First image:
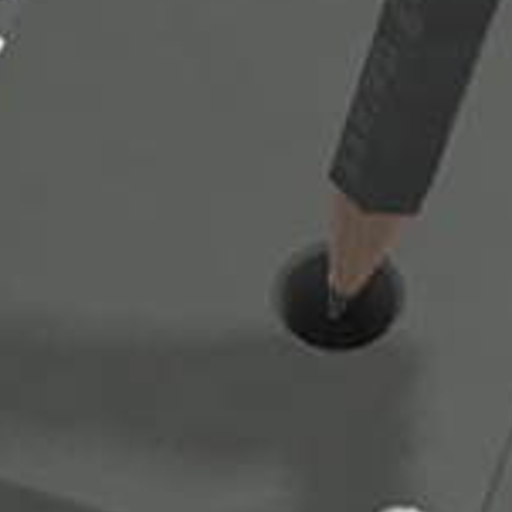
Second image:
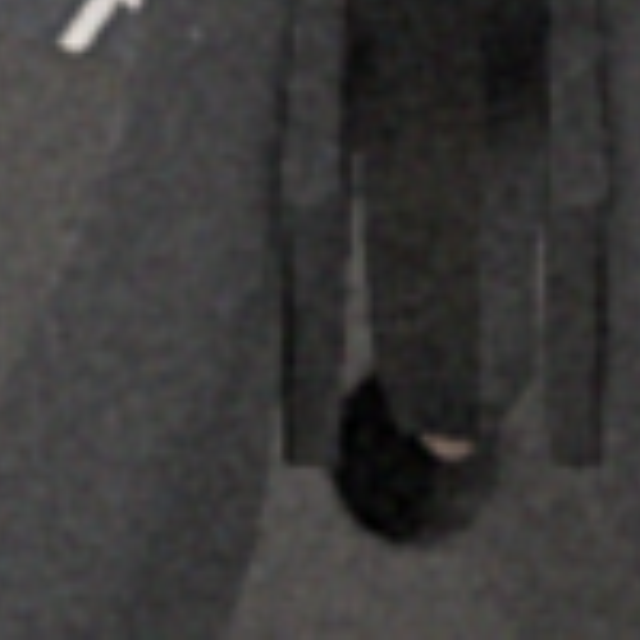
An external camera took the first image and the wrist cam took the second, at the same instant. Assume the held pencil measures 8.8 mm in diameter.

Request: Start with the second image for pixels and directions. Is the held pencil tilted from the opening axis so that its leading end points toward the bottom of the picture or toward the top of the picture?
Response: Down
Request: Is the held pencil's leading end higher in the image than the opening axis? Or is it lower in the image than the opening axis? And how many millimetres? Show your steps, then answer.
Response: Leading end at [453, 454], opening at [417, 452]
Gap along the axis ≈ 0.3 mm
Pushed straight in, it lands at [452, 454]
Its miss has a component of 1.7 px toward the bottom of the picture
Scale that way ≈ 18.45 px/mm
Offset = 1.7 / 18.45 = 0.1 mm
=> Lower, 0.1 mm
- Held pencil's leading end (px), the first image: [333, 315]
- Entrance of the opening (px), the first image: [338, 296]
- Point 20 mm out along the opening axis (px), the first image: [334, 157]
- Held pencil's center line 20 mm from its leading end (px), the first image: [390, 151]
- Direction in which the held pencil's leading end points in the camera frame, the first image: [-0.20, 0.61, 0.76]
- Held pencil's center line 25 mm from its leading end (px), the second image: [451, 321]
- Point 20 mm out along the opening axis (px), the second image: [483, 433]
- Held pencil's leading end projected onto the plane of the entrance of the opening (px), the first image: [333, 316]
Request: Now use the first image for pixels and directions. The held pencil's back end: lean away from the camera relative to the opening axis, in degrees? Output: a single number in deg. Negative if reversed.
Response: 8
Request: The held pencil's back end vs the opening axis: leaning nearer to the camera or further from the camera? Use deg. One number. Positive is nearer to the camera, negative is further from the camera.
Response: -8
